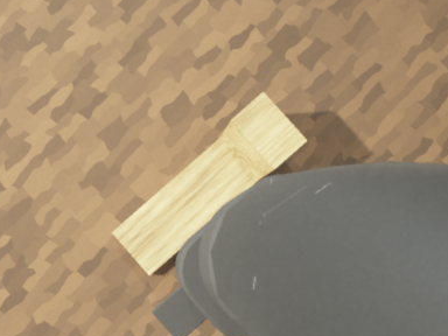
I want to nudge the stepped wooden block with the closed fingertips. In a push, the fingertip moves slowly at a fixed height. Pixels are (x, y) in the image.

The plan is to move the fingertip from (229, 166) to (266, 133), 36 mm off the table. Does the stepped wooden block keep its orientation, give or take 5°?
Yes
